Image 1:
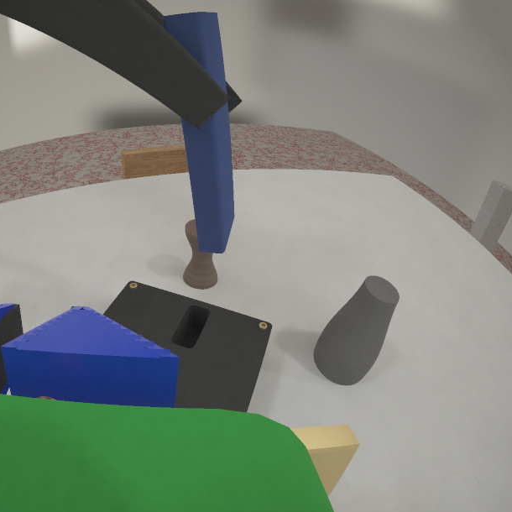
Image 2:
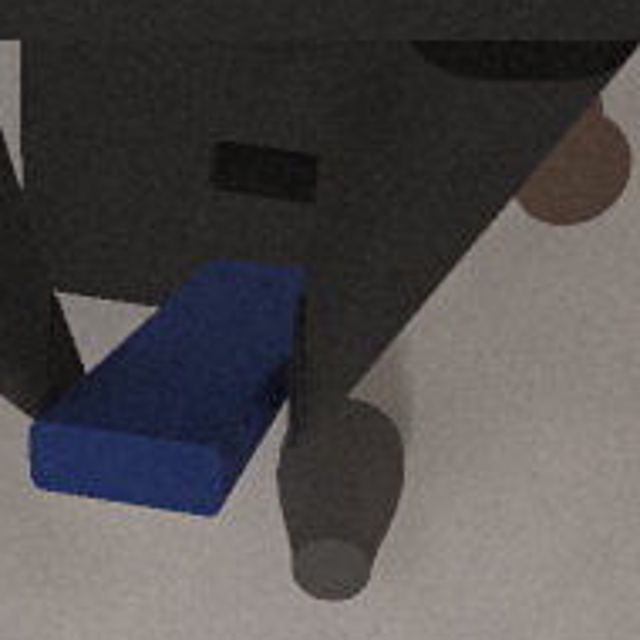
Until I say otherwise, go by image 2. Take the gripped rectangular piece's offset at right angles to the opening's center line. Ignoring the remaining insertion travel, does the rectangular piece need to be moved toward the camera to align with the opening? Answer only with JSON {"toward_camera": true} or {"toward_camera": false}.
{"toward_camera": true}
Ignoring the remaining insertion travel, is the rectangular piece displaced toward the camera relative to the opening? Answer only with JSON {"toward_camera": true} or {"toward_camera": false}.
{"toward_camera": false}
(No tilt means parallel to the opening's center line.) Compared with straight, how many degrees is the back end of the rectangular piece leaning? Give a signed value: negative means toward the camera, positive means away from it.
-5°
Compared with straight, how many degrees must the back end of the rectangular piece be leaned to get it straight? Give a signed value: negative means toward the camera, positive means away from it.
+5°
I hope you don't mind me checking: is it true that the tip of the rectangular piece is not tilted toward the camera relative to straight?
Yes
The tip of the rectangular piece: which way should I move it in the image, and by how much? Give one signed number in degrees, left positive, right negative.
9°
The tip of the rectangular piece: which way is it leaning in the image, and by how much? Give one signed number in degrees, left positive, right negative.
-9°
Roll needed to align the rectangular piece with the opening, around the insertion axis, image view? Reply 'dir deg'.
cw 5
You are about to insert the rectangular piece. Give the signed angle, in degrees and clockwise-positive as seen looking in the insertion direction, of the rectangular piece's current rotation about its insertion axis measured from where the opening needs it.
-5°
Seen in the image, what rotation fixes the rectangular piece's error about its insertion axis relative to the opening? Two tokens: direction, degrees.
clockwise 5
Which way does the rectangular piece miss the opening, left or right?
right
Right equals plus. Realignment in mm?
-8.5 mm
